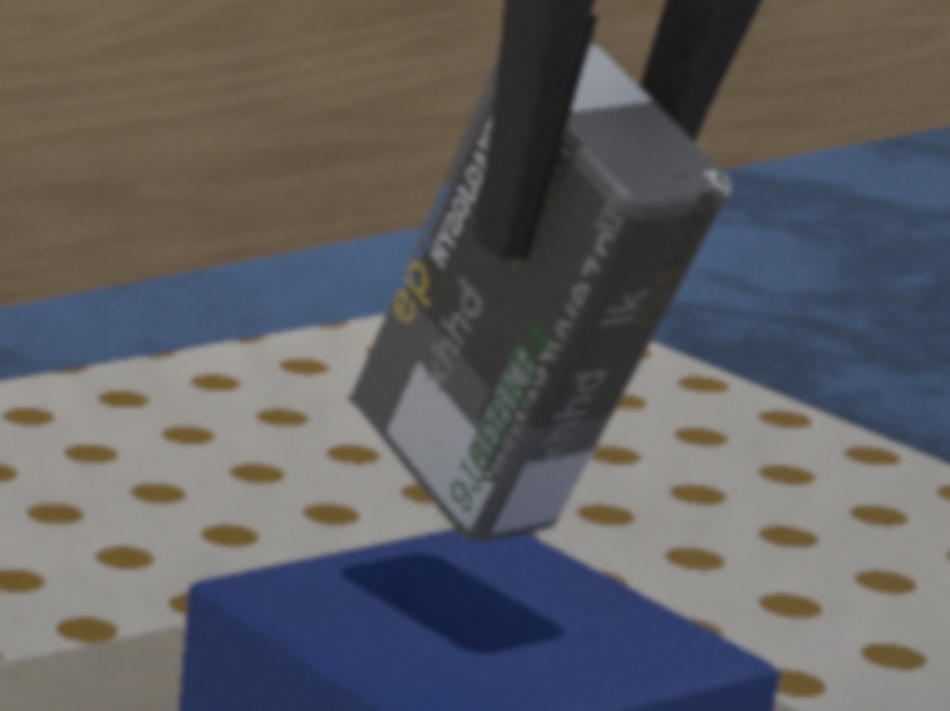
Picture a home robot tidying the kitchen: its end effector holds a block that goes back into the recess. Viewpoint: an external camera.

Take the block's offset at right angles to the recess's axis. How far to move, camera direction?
2 mm away from the camera.
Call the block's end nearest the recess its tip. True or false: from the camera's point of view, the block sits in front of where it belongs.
True
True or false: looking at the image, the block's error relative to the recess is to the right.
False
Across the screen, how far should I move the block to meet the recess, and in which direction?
2 mm to the right
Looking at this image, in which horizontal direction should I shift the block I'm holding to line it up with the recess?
To the right.
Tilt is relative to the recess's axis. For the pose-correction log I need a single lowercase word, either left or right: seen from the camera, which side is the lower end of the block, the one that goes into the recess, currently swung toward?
left
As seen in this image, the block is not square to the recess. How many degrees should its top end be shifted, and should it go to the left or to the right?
15 degrees, to the left
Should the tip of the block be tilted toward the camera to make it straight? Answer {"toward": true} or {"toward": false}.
{"toward": true}
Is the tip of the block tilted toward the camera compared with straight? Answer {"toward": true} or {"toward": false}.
{"toward": false}
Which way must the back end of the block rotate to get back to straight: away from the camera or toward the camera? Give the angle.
Away from the camera, 17°
